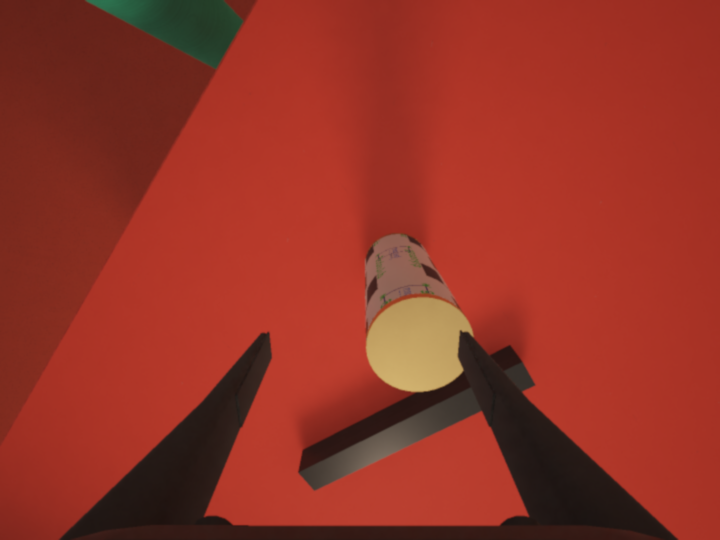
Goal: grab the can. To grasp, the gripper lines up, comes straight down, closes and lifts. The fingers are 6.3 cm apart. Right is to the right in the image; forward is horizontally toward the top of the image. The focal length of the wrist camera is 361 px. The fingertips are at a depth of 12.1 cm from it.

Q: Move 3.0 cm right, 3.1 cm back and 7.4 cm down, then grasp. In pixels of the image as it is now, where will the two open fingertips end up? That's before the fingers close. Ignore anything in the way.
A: [361, 325] and [474, 324]

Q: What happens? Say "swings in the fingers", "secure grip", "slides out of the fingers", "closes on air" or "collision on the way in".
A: secure grip

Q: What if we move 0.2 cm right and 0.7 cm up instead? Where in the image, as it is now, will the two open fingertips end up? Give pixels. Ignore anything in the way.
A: [272, 356] and [469, 355]

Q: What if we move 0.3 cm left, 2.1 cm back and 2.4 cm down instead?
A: [280, 358] and [431, 357]

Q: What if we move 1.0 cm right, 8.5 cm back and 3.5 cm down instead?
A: [320, 457] and [445, 457]

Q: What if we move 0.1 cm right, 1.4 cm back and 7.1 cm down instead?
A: [307, 298] and [425, 298]
